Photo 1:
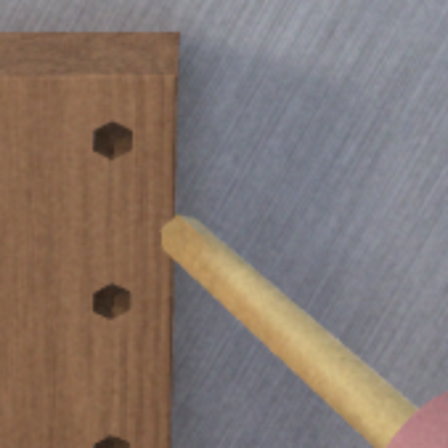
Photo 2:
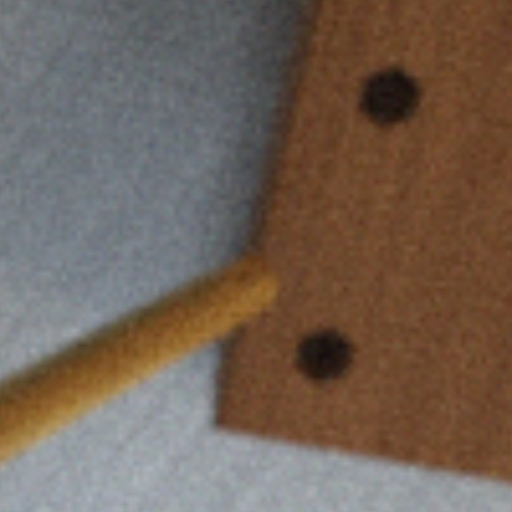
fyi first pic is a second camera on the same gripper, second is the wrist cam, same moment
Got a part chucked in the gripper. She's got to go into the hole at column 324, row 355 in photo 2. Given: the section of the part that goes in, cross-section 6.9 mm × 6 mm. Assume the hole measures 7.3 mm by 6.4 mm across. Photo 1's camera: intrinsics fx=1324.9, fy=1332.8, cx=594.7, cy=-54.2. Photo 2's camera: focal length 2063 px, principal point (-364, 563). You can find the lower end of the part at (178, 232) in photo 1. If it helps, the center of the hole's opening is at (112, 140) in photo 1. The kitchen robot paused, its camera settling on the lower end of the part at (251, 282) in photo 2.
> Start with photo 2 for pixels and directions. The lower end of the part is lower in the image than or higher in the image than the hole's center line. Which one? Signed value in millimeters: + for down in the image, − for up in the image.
-11.7

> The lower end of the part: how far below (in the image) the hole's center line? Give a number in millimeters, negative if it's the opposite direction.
-11.7

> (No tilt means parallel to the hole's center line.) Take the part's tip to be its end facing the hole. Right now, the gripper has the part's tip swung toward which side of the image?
Right

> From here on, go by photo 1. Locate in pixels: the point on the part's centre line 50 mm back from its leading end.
(321, 360)

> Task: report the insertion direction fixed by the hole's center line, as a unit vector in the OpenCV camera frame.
[-0.27, -0.27, 0.92]

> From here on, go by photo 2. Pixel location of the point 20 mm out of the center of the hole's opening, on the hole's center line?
(334, 404)

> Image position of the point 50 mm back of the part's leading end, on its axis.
(43, 397)

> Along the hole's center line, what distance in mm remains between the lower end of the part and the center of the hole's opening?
14.0 mm

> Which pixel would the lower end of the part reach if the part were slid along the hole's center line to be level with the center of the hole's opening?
(248, 253)

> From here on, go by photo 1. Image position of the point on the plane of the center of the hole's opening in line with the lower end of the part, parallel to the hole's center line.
(180, 195)

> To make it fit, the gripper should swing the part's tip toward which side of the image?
Right
